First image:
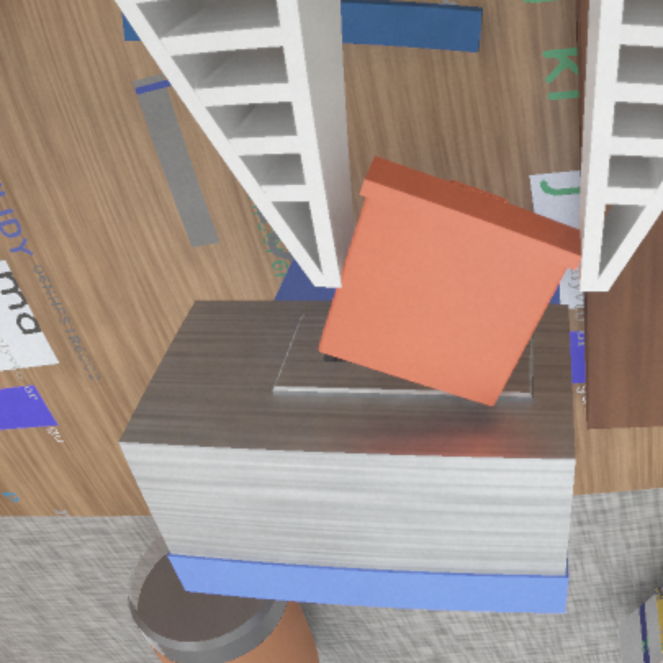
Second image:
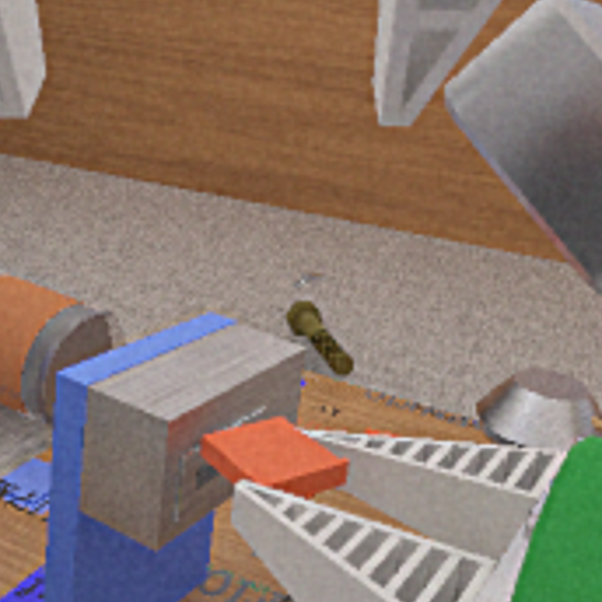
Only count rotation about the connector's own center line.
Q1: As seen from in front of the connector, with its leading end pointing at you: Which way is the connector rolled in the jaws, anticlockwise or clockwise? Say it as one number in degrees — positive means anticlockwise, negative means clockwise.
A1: 0
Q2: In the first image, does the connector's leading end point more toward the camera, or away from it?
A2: away
